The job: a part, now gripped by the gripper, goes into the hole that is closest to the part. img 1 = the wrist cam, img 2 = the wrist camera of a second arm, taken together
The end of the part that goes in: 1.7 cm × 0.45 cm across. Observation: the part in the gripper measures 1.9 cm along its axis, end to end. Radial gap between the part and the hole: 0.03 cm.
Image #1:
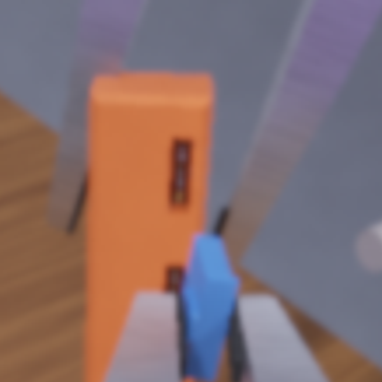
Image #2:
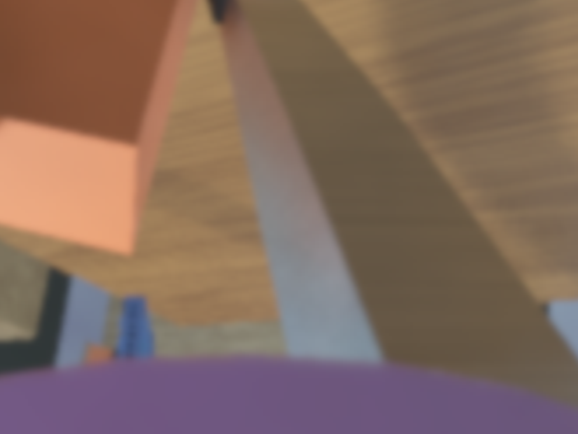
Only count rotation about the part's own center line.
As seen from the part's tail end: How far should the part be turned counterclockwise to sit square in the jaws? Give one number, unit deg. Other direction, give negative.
8.2
